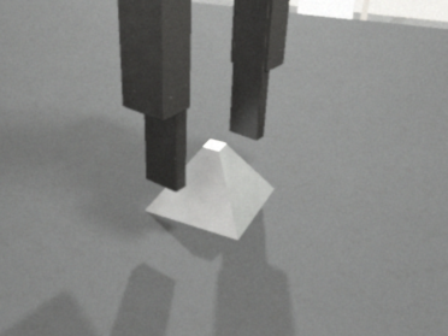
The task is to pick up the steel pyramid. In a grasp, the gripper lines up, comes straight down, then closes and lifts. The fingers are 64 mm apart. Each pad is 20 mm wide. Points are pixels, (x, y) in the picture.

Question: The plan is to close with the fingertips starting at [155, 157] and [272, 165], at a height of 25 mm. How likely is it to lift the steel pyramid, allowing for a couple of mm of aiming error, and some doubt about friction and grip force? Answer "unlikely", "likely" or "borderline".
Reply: unlikely
